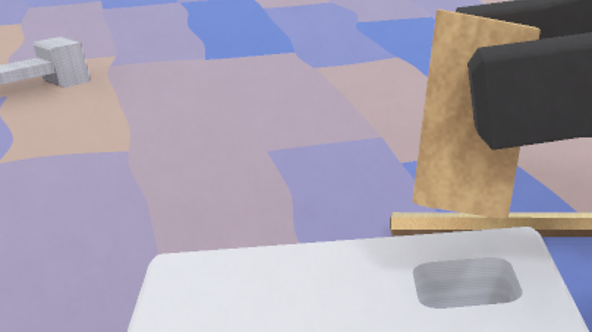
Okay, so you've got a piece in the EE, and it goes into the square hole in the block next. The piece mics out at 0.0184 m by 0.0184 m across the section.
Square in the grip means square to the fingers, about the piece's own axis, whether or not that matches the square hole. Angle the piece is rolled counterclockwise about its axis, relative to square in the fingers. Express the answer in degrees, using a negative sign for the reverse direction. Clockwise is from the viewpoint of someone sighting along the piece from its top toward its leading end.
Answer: -9
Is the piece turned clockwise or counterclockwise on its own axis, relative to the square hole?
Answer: clockwise
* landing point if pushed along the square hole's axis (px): [463, 269]
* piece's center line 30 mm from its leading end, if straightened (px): [455, 41]
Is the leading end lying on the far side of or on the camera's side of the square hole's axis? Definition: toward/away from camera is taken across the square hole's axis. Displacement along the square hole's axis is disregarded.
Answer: far side
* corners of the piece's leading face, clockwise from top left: [415, 185], [505, 200], [509, 220], [411, 204]
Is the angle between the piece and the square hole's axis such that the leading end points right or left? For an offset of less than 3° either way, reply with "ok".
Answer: left
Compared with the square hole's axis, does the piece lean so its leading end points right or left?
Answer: left
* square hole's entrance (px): [466, 281]
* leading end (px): [460, 202]
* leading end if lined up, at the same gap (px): [464, 213]
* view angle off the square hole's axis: 63°
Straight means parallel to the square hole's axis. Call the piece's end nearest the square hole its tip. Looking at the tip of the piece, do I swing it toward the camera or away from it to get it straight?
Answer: Away
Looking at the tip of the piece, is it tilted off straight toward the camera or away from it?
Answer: Toward
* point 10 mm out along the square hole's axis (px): [465, 235]
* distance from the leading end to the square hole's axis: 0.6 cm
